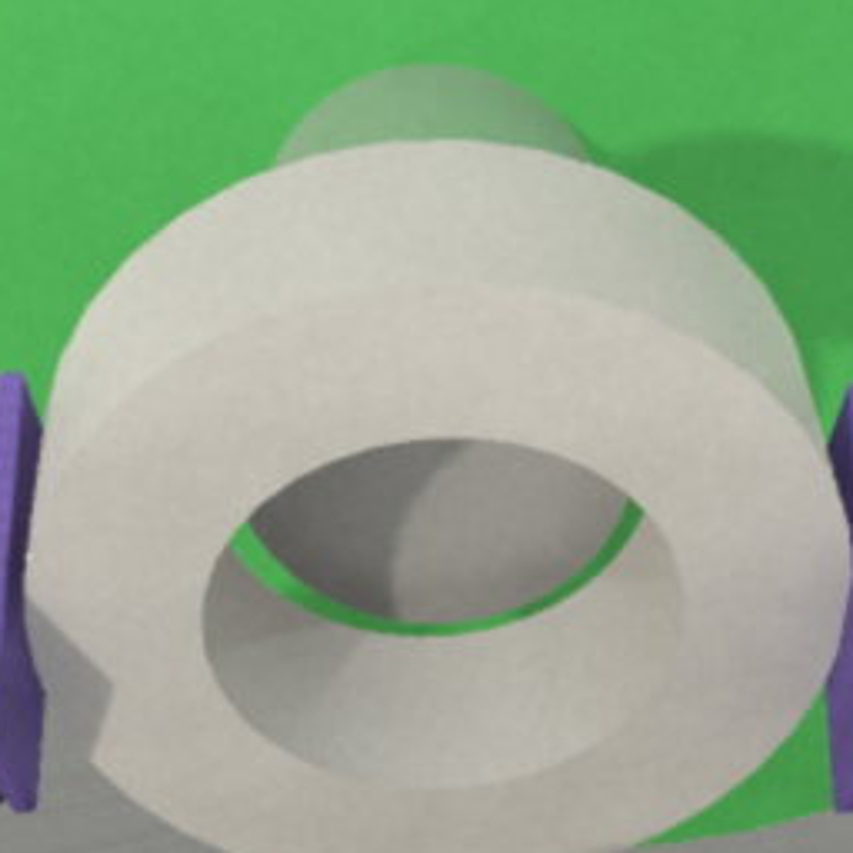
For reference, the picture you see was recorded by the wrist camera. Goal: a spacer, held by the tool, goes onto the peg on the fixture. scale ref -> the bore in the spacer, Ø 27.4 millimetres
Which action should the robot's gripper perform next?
Tilt the spacer's rear end 3° left and 7° closer to the camera, pivoting on its leading end. Move the spacer 2 mm farther from the camera. Then slide it straight on.
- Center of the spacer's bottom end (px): [433, 476]
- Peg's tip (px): [432, 460]
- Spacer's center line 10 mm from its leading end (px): [442, 587]
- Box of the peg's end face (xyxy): [227, 276, 634, 622]
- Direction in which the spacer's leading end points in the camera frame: [-0.09, -0.72, 0.69]
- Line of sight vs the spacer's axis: 40°
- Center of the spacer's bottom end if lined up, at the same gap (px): [432, 501]
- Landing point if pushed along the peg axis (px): [434, 435]
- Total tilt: 8°
